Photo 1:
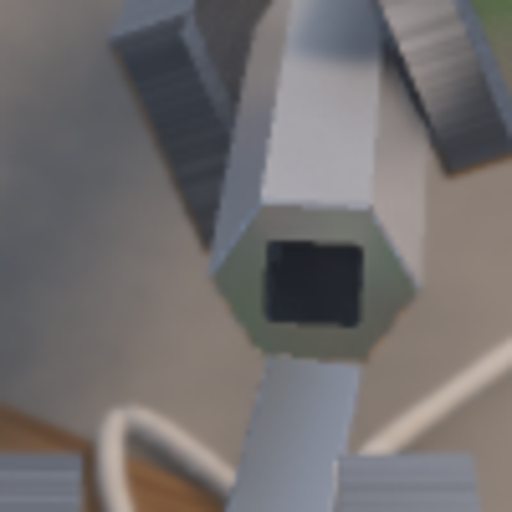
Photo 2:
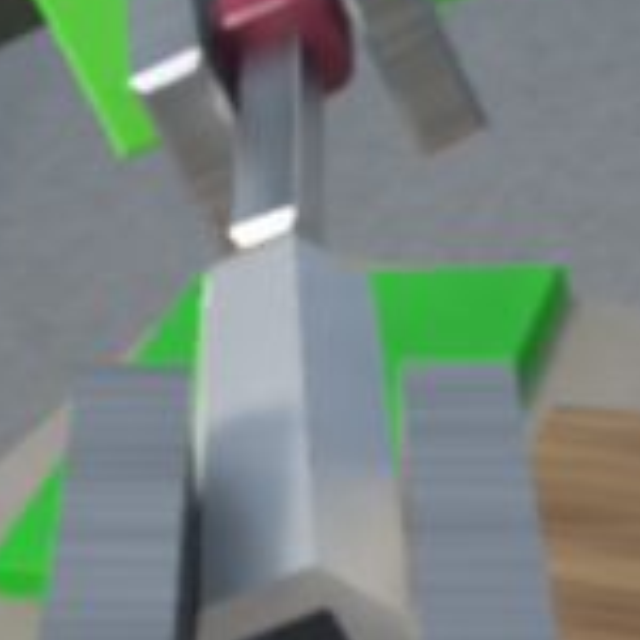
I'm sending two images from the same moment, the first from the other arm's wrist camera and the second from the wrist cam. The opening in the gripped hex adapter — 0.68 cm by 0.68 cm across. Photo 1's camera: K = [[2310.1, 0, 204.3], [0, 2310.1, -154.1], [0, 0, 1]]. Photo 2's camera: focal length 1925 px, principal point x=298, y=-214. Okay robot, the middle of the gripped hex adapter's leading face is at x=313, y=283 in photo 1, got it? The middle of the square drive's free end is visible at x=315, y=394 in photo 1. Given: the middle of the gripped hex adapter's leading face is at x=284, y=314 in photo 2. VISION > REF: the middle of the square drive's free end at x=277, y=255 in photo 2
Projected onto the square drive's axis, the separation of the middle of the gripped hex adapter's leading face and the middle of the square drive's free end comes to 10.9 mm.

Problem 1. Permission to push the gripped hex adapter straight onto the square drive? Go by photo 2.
No. Tilt the gripped hex adapter's rear end 2 degrees left and 4 degrees away from the camera, pivoting on its leading end. Shift the gripped hex adapter 0.7 mm left and 2.3 mm away from the camera. Then slide it straight on.
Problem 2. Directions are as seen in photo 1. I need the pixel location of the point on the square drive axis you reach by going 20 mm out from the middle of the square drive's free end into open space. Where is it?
x=350, y=243
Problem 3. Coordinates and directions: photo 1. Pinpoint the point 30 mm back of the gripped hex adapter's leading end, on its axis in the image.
x=336, y=77
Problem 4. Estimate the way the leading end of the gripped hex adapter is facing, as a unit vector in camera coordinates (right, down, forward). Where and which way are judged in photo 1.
[-0.11, 0.38, -0.92]
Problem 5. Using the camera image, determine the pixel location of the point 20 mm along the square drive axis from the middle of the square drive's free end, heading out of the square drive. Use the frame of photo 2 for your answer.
x=273, y=416
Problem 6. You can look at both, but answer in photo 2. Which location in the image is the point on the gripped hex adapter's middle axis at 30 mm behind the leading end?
x=297, y=580
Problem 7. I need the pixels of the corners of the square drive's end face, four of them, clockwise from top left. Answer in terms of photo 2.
x=236, y=242, x=292, y=220, x=318, y=267, x=262, y=289
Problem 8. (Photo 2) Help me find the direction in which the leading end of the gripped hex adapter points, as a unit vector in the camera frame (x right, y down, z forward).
[-0.03, -0.31, 0.95]
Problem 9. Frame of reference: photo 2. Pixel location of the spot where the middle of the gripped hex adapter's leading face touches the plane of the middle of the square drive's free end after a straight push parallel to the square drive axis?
x=286, y=232
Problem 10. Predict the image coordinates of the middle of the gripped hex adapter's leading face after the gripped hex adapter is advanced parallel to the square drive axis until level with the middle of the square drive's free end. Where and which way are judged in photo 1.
x=291, y=368
